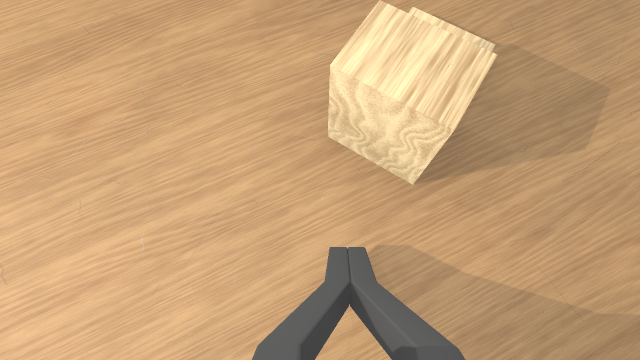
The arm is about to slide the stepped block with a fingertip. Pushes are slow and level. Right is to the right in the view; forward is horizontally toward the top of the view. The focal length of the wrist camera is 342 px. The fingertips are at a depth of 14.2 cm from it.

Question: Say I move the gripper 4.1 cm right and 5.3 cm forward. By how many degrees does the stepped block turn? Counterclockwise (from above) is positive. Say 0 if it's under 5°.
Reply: 25

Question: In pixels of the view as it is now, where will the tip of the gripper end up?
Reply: (431, 144)

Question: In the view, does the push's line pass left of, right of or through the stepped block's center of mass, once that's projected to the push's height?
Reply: Right of it

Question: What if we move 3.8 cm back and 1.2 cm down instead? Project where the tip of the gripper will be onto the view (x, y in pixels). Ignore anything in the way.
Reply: (347, 357)
